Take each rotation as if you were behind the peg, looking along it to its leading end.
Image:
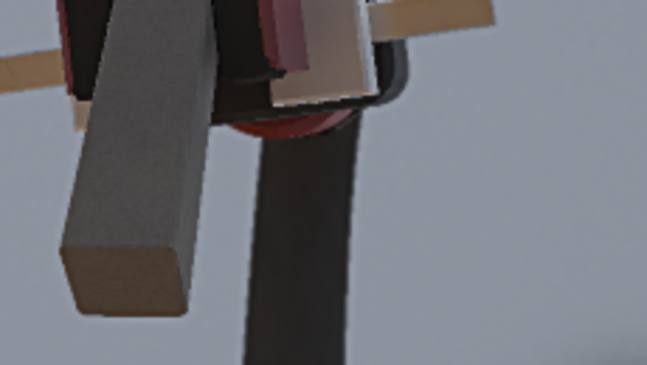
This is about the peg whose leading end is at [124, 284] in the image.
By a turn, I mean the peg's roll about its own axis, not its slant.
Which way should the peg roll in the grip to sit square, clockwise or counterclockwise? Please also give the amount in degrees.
Clockwise, 8.7°
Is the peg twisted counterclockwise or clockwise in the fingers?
Counterclockwise
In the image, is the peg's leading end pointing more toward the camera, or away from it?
Toward
